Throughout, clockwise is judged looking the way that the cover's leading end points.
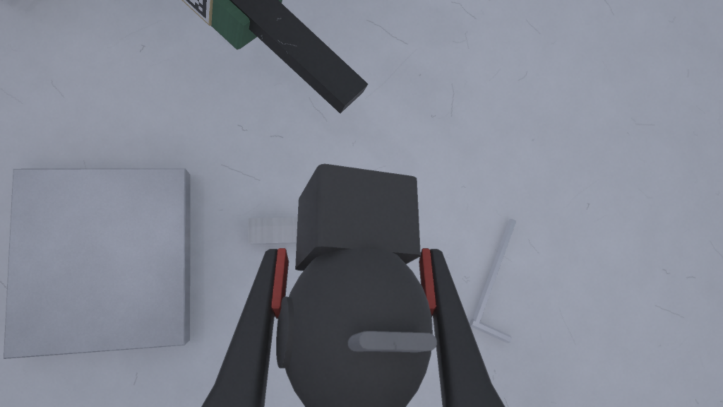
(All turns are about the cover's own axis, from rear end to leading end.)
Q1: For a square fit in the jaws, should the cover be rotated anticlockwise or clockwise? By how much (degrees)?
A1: 18 degrees anticlockwise
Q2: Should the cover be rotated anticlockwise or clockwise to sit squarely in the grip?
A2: Anticlockwise
